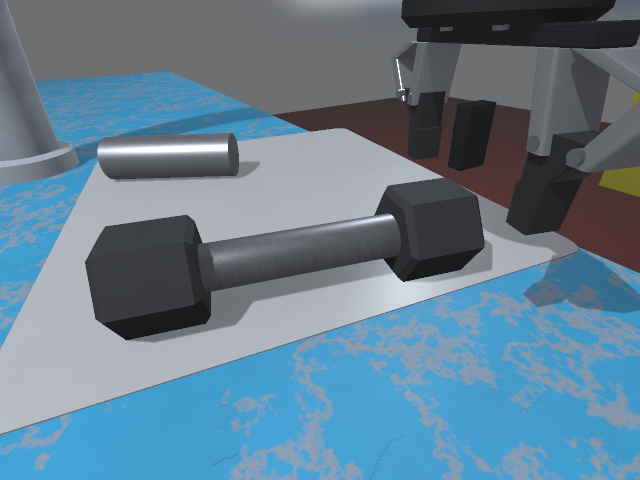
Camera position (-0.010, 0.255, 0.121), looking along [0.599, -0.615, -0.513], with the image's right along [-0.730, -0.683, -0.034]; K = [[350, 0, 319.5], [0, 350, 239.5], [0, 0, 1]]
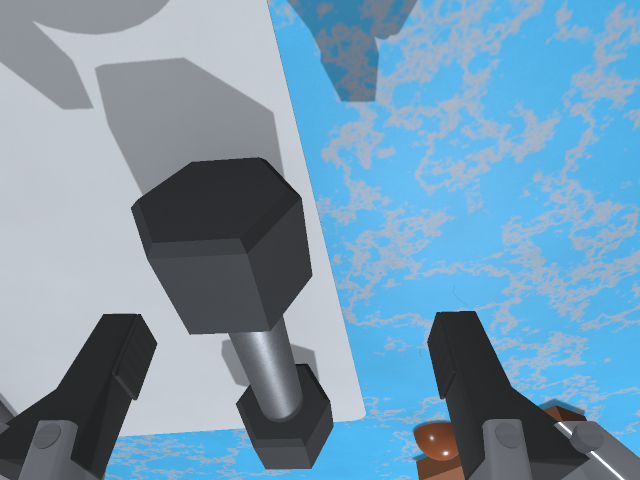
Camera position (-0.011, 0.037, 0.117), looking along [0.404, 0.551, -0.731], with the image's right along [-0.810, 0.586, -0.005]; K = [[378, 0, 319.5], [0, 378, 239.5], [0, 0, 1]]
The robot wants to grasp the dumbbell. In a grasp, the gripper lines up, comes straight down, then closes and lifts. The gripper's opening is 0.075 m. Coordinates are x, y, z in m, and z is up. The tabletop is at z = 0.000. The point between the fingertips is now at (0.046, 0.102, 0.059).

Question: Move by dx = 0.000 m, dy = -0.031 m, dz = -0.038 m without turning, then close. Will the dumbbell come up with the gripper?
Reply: No

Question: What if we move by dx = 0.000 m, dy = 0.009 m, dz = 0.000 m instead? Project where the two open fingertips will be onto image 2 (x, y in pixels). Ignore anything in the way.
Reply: (176, 343) and (445, 342)

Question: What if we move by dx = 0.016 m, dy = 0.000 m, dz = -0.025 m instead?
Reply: (145, 279) and (370, 277)

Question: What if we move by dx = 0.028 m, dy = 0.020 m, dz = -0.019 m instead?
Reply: (165, 335) and (372, 334)

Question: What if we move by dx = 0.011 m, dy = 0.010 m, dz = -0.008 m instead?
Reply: (163, 333) and (407, 331)

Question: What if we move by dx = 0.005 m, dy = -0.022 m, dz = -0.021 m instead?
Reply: (97, 234) and (365, 231)

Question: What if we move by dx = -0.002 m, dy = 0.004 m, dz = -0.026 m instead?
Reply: (191, 264) and (426, 262)
